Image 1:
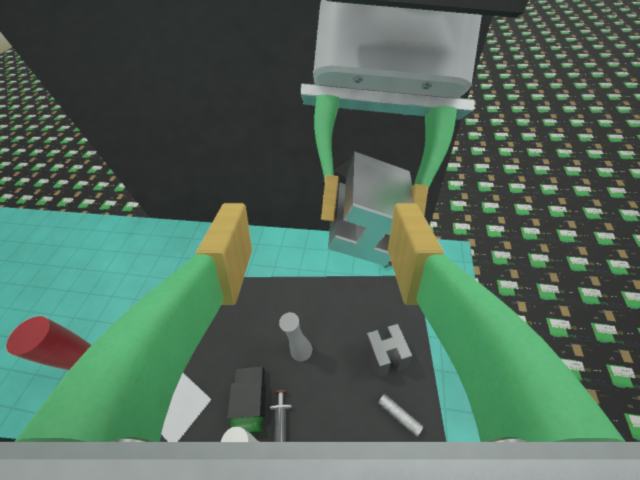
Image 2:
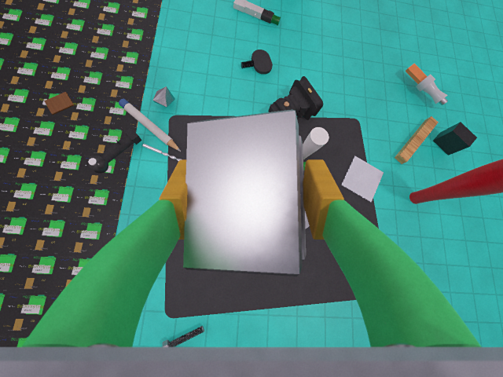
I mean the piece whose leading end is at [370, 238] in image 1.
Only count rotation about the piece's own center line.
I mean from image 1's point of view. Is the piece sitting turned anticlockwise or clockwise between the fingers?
clockwise
